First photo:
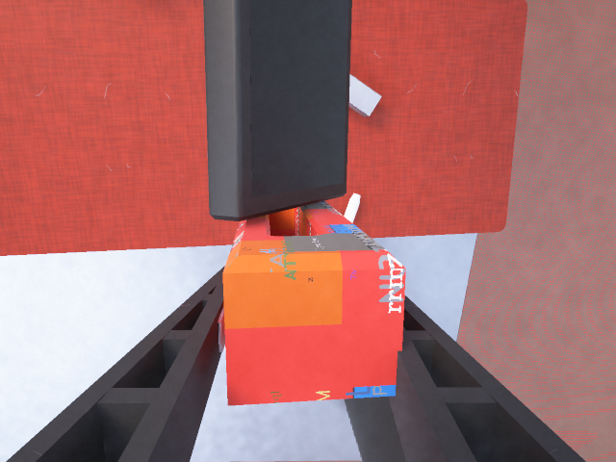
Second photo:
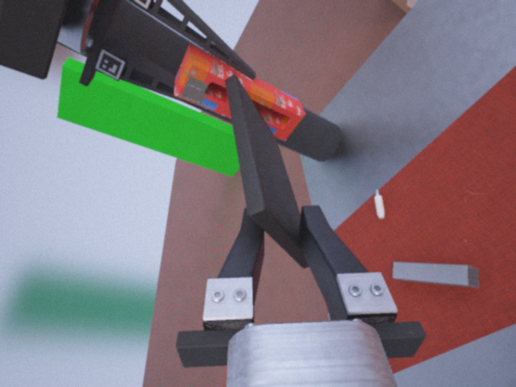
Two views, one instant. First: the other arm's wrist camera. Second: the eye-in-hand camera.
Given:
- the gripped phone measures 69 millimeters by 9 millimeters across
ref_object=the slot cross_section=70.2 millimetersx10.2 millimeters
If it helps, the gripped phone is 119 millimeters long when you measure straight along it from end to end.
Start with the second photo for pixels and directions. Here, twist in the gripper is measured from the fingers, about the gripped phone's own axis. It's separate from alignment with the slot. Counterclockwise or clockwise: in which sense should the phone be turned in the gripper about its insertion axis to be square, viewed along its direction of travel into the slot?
Clockwise

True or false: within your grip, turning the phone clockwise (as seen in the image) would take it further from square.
False

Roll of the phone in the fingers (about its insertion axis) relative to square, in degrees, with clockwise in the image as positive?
-27°

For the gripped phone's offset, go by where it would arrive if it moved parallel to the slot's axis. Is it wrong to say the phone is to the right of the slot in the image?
No

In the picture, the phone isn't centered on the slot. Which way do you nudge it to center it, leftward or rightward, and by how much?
Leftward, 0.9 mm

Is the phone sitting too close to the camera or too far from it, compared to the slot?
Too far

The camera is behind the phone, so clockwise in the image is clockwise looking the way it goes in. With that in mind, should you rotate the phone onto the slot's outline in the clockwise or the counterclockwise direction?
Rotate it in the counterclockwise direction.
